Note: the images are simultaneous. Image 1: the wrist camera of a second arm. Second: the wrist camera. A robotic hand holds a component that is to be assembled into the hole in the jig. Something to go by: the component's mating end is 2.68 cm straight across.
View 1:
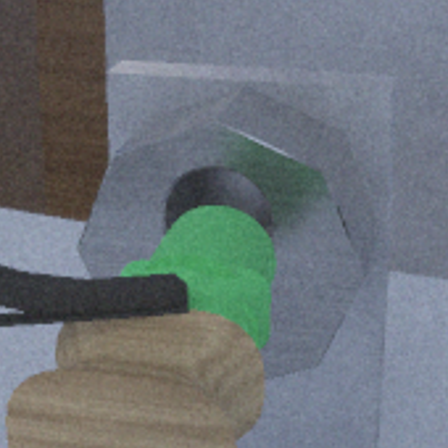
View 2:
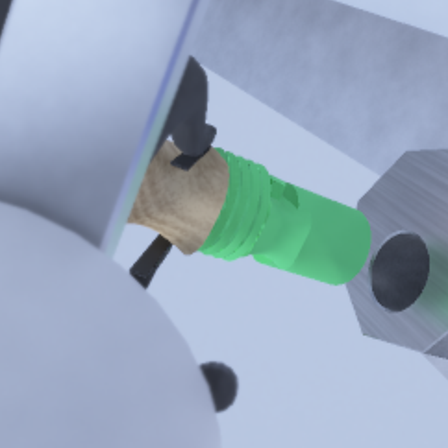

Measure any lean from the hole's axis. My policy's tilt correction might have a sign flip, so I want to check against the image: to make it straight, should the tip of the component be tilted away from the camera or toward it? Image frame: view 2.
The tip should be tilted away from the camera.

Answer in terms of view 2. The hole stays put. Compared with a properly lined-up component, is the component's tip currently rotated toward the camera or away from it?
The tip is rotated 3° toward the camera.

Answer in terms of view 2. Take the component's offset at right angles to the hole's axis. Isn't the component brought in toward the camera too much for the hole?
No

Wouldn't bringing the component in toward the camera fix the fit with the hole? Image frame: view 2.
Yes

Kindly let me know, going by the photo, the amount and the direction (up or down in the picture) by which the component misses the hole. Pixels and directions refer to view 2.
Up, 1.7 mm

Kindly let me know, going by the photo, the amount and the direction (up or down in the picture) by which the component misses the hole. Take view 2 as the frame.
Up, 1.7 mm
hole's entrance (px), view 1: (217, 221)
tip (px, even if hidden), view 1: (220, 257)
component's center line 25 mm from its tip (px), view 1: (196, 302)
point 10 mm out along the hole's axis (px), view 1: (206, 237)
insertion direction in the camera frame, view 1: [0.26, -0.28, 0.92]
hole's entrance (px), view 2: (397, 270)
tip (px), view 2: (345, 247)
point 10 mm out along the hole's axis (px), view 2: (377, 263)
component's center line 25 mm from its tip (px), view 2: (285, 226)
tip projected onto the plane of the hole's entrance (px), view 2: (387, 262)
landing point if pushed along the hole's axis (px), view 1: (240, 224)

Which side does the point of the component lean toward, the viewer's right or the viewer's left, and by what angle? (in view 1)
The viewer's left, 3°

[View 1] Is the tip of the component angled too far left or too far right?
Too far left
